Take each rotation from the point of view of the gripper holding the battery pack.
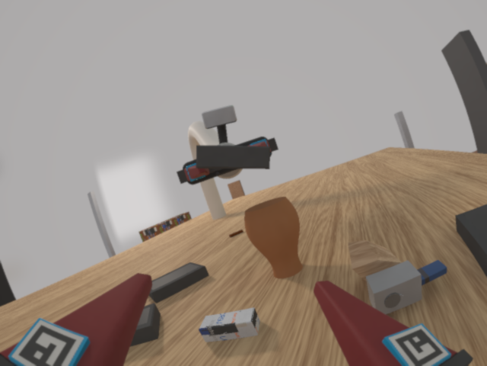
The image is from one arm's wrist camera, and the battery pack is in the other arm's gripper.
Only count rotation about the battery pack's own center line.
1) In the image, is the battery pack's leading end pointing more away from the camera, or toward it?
Toward

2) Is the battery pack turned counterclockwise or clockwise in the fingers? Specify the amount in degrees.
20.1 degrees counterclockwise

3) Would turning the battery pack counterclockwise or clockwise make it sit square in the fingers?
Clockwise
